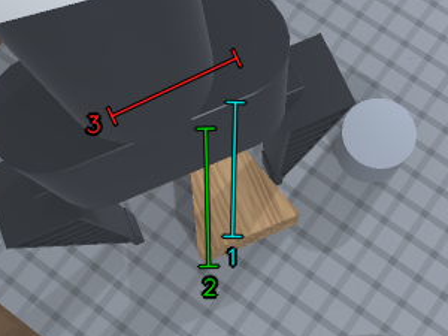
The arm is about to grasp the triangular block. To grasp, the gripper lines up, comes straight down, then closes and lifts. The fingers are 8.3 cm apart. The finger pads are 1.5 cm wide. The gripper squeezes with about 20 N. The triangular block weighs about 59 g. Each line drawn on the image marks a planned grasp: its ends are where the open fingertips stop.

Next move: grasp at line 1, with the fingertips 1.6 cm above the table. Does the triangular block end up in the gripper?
No.
